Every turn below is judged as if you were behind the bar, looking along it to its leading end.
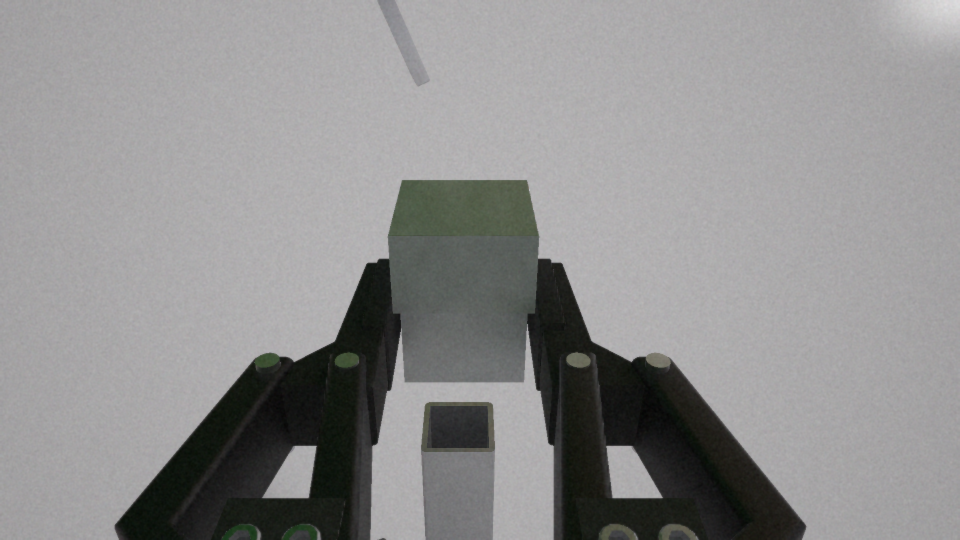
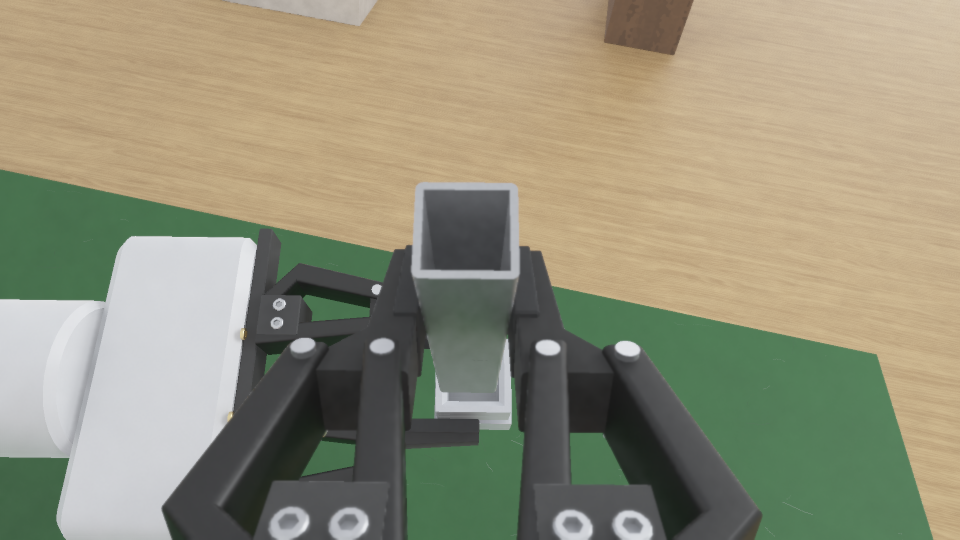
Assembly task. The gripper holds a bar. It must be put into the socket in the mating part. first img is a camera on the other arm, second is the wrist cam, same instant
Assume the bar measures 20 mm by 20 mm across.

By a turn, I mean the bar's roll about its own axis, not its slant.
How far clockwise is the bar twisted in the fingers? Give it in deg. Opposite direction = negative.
0
